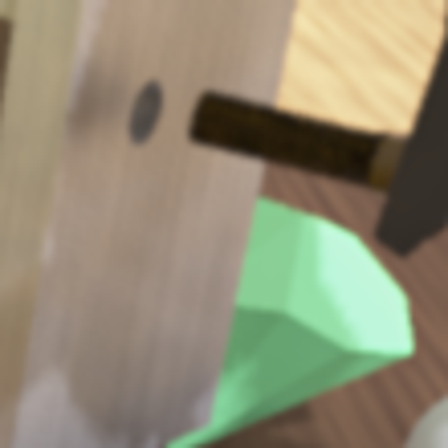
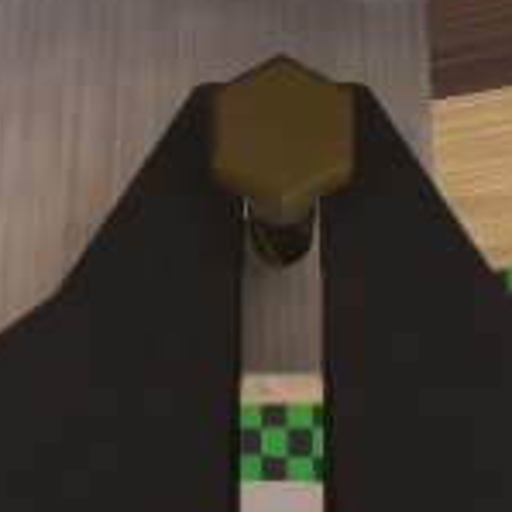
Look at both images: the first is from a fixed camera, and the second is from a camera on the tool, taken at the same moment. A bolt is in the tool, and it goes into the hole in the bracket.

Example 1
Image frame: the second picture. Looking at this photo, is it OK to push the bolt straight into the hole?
Not yet. Swing the bolt's tail end 8° to the right, pivoting on its leading end. Shift the bolt 1.1 mm toward the top of the picture. Then slide it straight in.
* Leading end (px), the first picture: (198, 115)
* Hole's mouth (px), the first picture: (146, 113)
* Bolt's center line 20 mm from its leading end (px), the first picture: (375, 161)
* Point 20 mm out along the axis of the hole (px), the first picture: (309, 156)
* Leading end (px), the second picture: (281, 238)
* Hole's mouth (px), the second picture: (273, 237)
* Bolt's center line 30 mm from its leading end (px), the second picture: (281, 161)
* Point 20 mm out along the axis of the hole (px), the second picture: (304, 201)
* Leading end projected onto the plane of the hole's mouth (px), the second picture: (273, 248)
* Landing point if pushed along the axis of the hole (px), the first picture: (148, 102)
